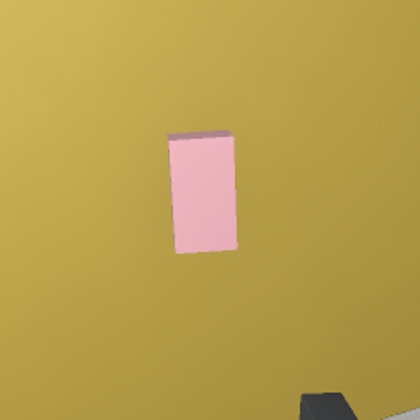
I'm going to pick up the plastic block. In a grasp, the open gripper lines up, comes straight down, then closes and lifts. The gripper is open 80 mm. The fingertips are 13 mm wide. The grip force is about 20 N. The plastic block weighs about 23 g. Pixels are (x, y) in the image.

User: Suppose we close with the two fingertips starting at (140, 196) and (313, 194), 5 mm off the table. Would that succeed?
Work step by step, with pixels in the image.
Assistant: Way in: clear.
The fingers overlap it by 12 mm from their tips.
Width at the pads: 27 mm
Once gripped, the pads press on it head-on.
Weight: about 23 g
Center of mass: (202, 191), 3 mm horizontally from the middle of where it's gripped
The pads can hold that.
Answer: Yes.
